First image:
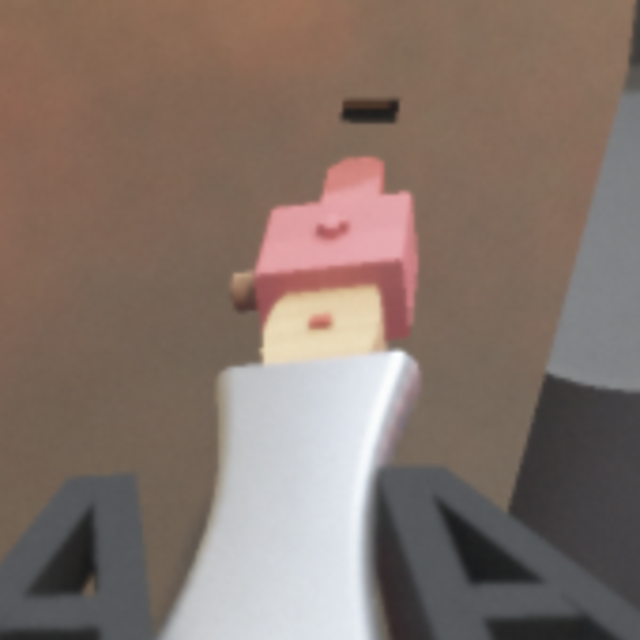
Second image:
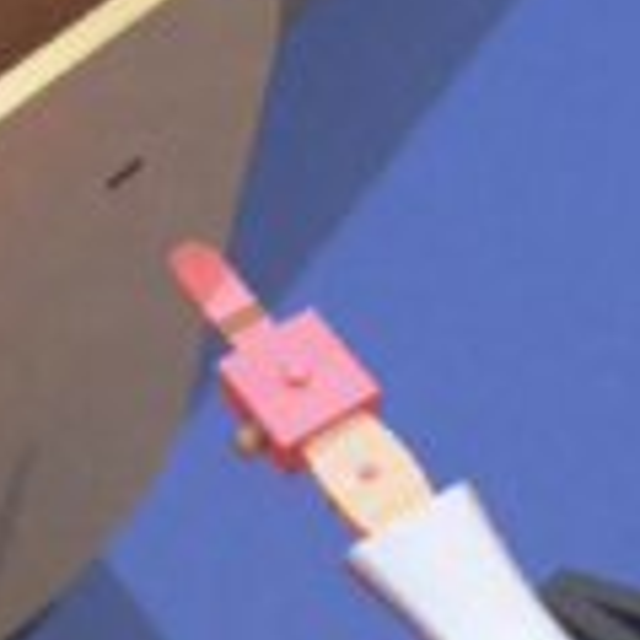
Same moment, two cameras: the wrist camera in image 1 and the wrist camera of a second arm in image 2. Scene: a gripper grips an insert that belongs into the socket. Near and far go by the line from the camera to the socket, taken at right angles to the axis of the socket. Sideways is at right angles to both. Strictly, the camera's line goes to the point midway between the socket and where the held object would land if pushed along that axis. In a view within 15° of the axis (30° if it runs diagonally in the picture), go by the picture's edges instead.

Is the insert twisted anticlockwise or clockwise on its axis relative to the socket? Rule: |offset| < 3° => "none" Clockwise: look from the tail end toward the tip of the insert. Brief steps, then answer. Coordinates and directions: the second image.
Across its tip, its midline runs from (172, 254) to (191, 243)
Matched to the socket, that would run from (172, 252) to (190, 244)
So it's rolled about 15° anticlockwise
=> Anticlockwise
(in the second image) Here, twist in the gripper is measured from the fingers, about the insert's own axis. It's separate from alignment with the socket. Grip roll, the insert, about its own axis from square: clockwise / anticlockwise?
Anticlockwise
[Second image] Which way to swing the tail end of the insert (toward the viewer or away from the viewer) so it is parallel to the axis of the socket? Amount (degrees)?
9° away
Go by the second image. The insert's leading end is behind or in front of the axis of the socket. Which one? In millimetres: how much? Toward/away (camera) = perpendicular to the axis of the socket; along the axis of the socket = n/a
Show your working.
The second image: tip at (181, 248), socket at (124, 174)
The first image: tip at (358, 162), socket at (369, 111)
Let g be the gap along the axis, d the offset away from the second image's camera, and s the offset downward in the second image
s ≈ 2.2 mm
In the second image it looks 7.7 mm out along the axis: 0.93 g + 0.37 d = 7.7
In the first image it looks 2.9 mm out along the axis: 0.44 g + 0.89 d + 0.07 s = 2.9
Solving: g = 8.8 mm, d = -1.3 mm
=> 1.3 mm in front
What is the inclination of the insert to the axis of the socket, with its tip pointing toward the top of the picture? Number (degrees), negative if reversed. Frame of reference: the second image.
12
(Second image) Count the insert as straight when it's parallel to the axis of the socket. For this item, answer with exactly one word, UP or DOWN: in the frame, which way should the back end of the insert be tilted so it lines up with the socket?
UP
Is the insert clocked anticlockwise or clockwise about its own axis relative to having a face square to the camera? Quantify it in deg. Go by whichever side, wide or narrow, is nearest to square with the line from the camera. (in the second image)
Hard to tell from this view: probably between 28° clockwise and 26° anticlockwise. I'd look again from closer, or from another side.
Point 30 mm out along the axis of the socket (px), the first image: (462, 298)
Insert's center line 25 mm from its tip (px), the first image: (327, 327)
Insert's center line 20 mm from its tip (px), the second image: (316, 415)
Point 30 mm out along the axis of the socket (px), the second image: (396, 375)
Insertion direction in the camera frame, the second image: [-0.66, -0.59, 0.46]
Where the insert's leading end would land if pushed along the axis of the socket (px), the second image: (104, 191)
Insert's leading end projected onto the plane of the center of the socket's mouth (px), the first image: (337, 114)
